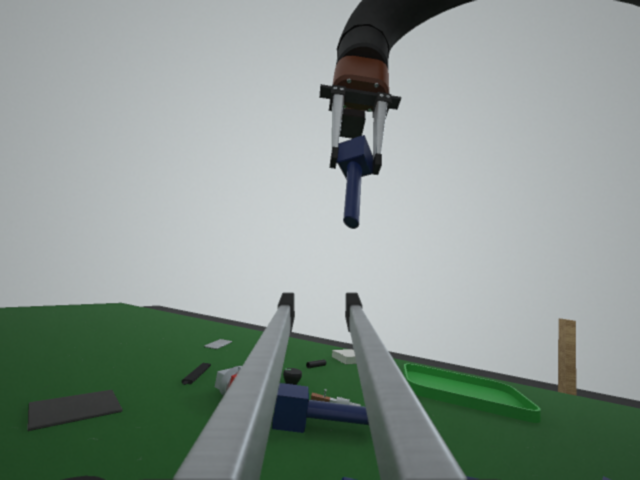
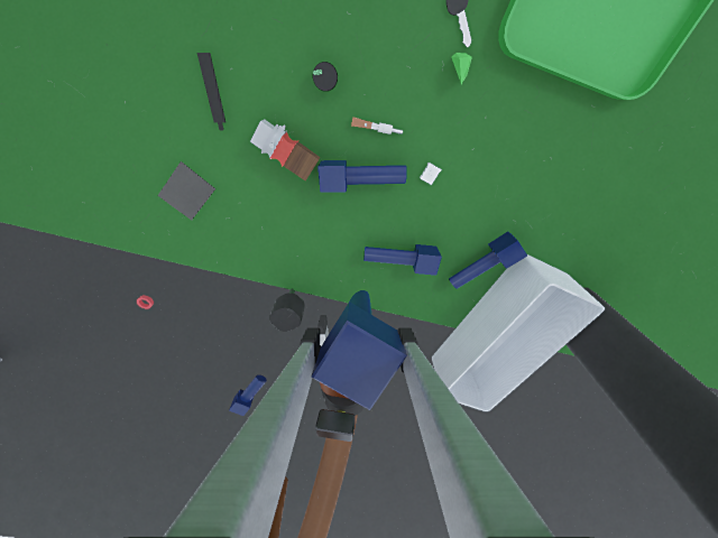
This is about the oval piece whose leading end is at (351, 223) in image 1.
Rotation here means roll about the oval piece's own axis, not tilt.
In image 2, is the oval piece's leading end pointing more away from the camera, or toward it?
Away
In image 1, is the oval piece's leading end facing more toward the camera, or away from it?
Toward
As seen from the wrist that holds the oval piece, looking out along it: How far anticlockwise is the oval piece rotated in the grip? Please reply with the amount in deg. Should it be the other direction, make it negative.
-32
